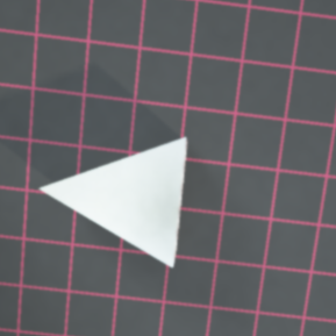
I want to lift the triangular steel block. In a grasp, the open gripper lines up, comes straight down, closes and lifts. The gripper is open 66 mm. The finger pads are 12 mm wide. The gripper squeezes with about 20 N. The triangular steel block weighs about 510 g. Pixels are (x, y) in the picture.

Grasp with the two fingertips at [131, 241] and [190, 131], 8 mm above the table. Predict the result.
It's held firmly, and lifts cleanly.
